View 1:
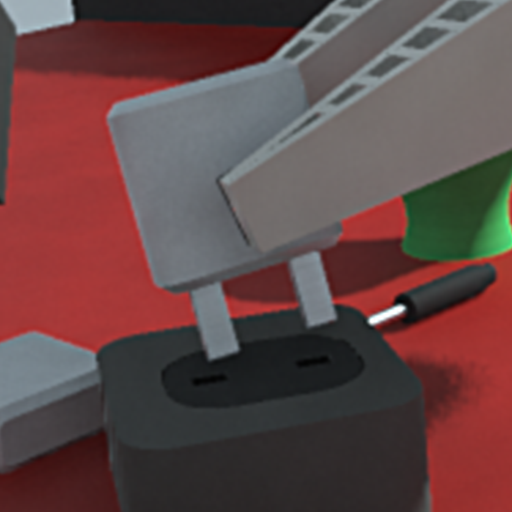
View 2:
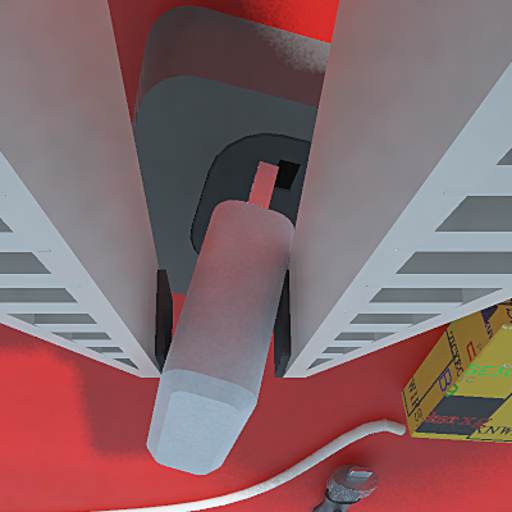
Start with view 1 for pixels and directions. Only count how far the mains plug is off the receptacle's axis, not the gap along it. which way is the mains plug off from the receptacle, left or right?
right

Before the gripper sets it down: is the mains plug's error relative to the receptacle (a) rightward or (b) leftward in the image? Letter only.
a

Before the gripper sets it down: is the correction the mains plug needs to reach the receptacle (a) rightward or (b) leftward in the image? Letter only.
b

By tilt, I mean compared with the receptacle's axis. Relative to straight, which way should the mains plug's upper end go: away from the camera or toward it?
Its upper end should go toward the camera.

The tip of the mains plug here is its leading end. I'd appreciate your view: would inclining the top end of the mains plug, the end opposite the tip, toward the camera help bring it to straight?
Yes

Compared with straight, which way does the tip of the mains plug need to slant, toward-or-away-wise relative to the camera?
Away from the camera

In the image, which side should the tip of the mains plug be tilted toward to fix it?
Left

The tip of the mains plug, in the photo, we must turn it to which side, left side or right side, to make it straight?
left

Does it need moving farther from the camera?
No.
